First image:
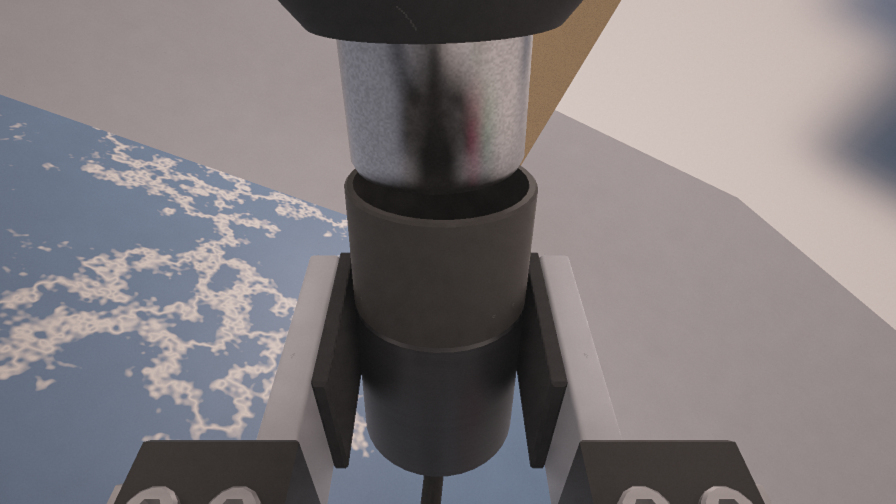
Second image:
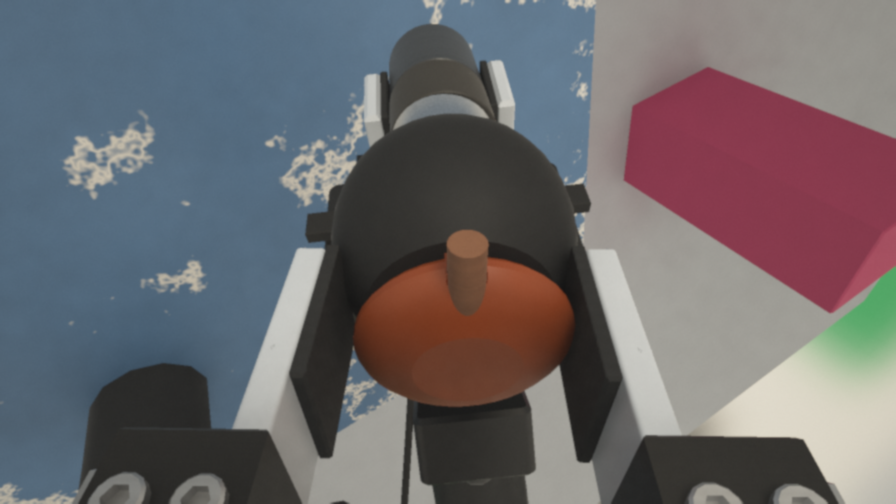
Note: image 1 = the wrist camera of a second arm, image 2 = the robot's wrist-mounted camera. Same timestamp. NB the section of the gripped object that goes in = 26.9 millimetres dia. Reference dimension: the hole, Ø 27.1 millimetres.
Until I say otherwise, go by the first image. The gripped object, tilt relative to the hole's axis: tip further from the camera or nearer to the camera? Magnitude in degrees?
Further, 2 degrees
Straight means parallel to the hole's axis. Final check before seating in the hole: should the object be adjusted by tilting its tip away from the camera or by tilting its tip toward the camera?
It should be adjusted by tilting its tip 2° toward the camera.
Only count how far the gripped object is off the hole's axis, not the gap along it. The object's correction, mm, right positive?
0.6 mm
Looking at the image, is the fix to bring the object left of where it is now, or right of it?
The fix is to bring it right.
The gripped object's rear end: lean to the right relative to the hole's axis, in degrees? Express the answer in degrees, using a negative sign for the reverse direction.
-2
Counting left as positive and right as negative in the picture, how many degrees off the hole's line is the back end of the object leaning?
2°
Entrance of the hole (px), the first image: [441, 179]
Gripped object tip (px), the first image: [437, 158]
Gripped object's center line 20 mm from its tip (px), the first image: [434, 20]
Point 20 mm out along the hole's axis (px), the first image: [442, 41]
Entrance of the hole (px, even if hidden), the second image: [444, 143]
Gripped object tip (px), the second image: [442, 139]
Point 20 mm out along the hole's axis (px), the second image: [452, 185]
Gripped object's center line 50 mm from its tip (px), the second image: [457, 276]
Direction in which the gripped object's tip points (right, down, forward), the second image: [-0.05, -0.68, 0.73]
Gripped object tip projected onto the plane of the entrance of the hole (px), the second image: [441, 134]
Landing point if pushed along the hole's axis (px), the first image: [437, 172]
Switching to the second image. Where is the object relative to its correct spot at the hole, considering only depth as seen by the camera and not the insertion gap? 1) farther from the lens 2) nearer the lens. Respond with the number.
2
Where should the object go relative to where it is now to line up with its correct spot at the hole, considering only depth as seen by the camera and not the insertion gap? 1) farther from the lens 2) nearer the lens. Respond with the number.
1
